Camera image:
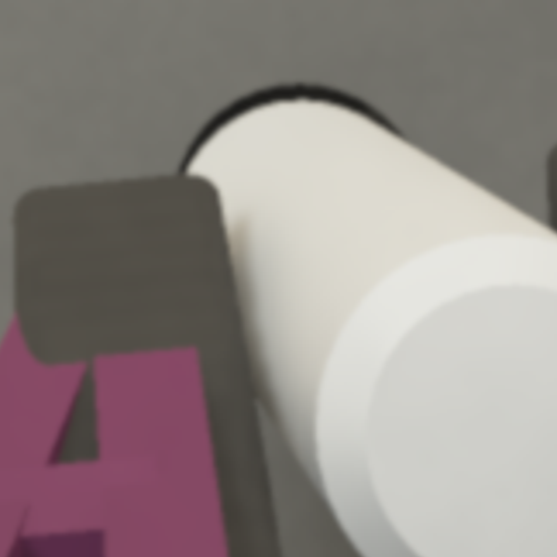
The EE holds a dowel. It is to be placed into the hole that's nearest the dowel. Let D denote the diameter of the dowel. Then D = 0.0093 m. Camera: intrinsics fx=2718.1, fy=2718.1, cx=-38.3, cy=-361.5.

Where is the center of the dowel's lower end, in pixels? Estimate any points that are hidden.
x=297, y=228
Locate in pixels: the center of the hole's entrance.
x=300, y=214
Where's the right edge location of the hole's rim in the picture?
x=430, y=214
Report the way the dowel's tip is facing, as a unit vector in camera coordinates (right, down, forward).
[-0.03, 0.07, 1.00]
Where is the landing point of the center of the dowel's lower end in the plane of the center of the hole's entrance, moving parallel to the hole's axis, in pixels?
x=284, y=210
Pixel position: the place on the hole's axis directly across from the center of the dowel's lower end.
x=314, y=232
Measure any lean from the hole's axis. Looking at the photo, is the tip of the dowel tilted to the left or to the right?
To the left.
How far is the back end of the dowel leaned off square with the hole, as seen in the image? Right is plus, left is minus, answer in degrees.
3°
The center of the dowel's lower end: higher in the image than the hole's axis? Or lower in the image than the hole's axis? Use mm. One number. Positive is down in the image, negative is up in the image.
-0.1
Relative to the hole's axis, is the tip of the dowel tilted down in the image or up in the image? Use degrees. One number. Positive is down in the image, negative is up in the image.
-1
